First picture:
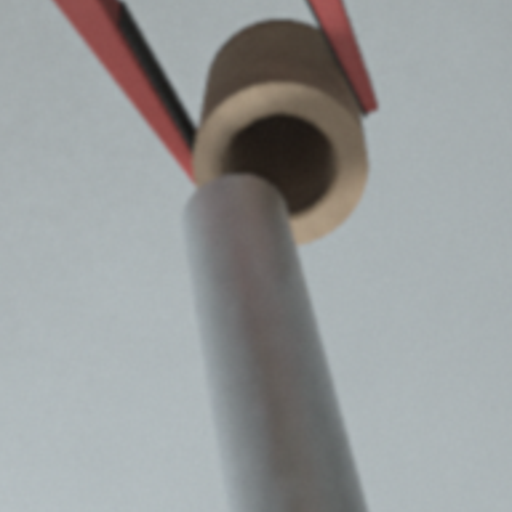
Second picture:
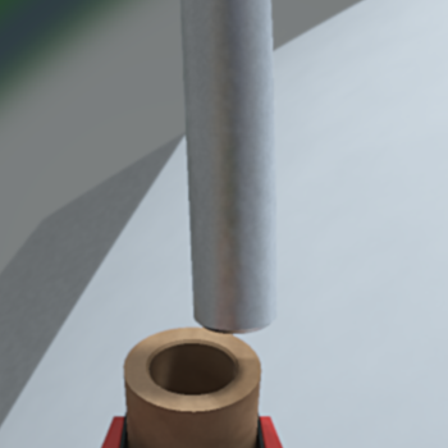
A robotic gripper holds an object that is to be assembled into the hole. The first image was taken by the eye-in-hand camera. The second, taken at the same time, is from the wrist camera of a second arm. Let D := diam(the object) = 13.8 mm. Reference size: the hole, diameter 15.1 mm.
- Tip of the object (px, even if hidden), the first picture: (233, 214)
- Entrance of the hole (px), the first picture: (280, 166)
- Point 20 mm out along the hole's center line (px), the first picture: (280, 223)
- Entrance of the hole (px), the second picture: (192, 365)
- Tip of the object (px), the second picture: (235, 321)
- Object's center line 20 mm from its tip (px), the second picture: (232, 202)
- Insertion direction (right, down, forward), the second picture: [0.00, 0.85, 0.52]
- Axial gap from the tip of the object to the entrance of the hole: 8.8 mm
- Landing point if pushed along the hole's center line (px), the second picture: (233, 364)
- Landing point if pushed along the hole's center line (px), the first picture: (235, 190)

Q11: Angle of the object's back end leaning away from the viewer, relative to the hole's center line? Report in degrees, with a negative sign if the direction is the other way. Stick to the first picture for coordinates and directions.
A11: 11

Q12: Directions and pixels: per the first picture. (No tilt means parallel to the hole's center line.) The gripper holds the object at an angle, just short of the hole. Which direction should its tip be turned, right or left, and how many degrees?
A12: Right, 9 degrees

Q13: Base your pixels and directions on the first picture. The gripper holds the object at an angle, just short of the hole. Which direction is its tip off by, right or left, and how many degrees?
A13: Left, 9 degrees

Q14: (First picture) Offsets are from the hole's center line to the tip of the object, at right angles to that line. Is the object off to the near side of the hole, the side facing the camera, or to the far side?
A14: far

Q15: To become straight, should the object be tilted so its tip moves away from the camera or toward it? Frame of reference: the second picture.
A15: It should be tilted so its tip moves away from the camera.

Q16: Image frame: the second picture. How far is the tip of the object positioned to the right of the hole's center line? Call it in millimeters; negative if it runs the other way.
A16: 7.1

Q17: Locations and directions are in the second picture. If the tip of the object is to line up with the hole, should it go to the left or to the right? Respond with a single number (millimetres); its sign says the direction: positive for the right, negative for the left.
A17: -7.1

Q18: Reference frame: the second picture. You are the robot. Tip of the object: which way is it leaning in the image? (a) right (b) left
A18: a

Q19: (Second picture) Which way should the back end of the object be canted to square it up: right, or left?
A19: It should be canted right.
